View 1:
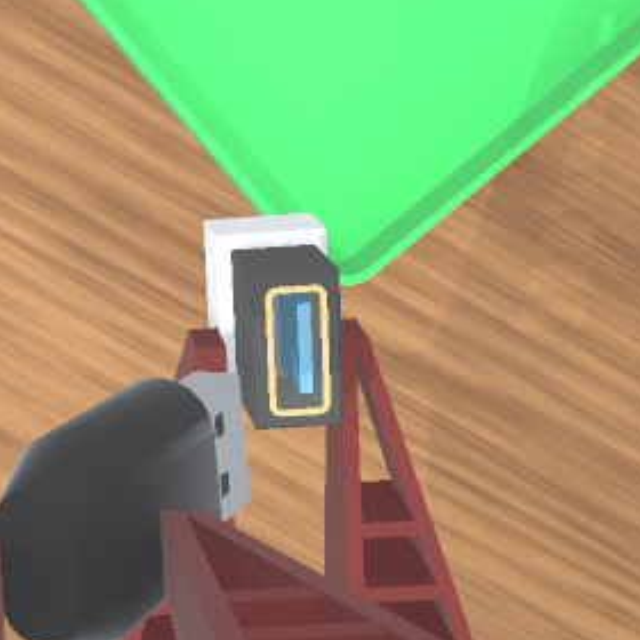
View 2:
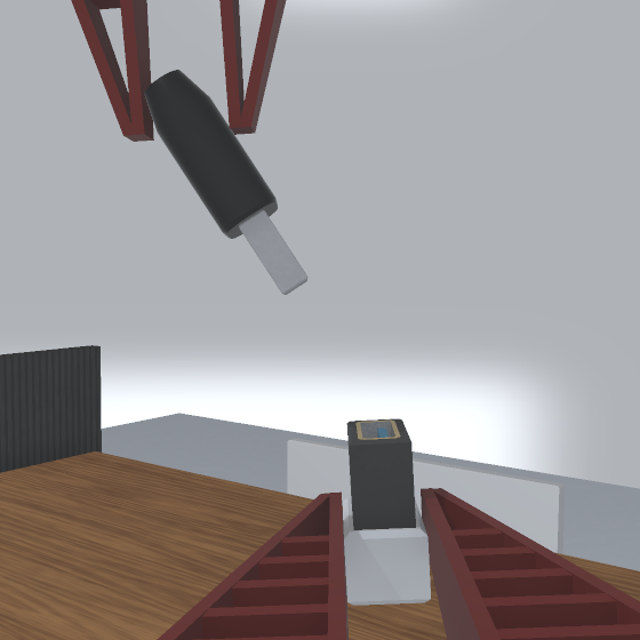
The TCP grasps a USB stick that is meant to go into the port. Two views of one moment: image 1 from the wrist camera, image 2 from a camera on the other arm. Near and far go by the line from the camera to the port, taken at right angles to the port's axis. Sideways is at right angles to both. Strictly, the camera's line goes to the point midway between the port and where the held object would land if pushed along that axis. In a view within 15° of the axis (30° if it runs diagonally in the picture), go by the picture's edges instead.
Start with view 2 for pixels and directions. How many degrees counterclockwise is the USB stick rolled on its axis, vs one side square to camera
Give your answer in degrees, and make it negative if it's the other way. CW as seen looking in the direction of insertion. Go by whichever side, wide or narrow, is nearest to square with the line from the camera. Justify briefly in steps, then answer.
Across its tip, its midline runs from (283, 295) to (308, 279)
Square to the camera, that would run from (283, 295) to (308, 279)
So it's rolled about 0°
Final answer: 0
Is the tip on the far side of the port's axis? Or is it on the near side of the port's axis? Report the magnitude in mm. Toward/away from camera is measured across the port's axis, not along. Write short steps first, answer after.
View 2: tip at (296, 287), port at (377, 429)
View 1: tip at (222, 436), port at (298, 351)
Let g be the gap along the axis, d the offset away from view 2's camera, and s the offset to the right in view 2
s ≈ -11.1 mm
In view 2 it looks 21.9 mm out along the axis: 0.98 g + 0.2 d + 0.01 s = 21.9
In view 1 it looks 2.4 mm out along the axis: 0.32 g - 0.8 d + 0.51 s = 2.4
Solving: g = 22.7 mm, d = -1.0 mm
Final answer: Near side, 1.0 mm
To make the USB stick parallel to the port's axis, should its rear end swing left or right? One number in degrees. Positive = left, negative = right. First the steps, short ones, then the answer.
Tip at (296, 287)
30 mm back along its center line: (188, 122)
If it were straight, that would be at (284, 86)
The difference has a component of 98.7 px left
At about 6.61 px/mm, that's 98.7 / 6.61 = 14.9 mm
Its rear end leans asin(14.9 / 30) = 30° that way, so its tip points right
Final answer: -30
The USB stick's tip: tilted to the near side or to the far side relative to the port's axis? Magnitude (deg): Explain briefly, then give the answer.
If it were straight, the USB stick would be seen about 88° from end-on
It's seen about 91° from end-on
Its rear end leans 91 - 88 = 3° to the far side, so its tip points to the near side
Final answer: Near side, 3°
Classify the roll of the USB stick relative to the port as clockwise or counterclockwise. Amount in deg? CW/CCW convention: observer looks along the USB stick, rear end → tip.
Counterclockwise, 3°
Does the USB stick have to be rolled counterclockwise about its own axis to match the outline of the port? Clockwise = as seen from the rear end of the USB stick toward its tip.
No
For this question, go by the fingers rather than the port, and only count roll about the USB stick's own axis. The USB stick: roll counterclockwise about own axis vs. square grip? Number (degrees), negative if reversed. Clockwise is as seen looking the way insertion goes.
+2
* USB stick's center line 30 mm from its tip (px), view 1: (73, 542)
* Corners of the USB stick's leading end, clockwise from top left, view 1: (192, 370), (240, 371), (251, 501), (204, 498)
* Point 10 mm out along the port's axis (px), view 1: (317, 378)
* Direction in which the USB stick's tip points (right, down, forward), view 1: [0.54, -0.17, 0.83]
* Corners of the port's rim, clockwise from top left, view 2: (360, 422), (390, 421), (396, 437), (362, 438)
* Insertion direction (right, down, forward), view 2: [0.06, 1.00, 0.07]
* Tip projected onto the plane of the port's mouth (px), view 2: (305, 434)
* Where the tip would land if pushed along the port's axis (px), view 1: (189, 368)
